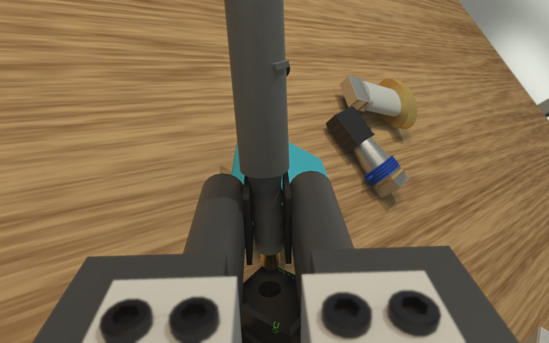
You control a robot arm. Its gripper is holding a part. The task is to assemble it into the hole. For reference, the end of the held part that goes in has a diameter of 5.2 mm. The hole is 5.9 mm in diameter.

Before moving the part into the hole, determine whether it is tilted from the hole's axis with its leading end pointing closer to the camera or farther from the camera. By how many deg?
Closer, 1°
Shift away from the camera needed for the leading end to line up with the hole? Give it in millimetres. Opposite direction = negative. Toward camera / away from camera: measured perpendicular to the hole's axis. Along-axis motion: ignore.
-7.2
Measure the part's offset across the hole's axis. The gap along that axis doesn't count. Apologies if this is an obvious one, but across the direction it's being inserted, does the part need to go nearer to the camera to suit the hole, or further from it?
nearer
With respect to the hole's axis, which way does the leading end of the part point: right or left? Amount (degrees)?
Right, 1°
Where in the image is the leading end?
[270, 266]
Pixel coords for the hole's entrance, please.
[269, 289]
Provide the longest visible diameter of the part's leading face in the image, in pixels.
14 px
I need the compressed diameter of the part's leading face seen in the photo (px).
9 px
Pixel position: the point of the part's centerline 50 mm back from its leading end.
[258, 79]
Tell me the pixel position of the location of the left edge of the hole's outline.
[258, 289]
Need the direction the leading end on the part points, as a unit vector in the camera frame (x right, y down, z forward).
[0.05, 0.91, 0.40]
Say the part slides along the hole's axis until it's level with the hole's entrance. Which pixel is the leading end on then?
[271, 270]
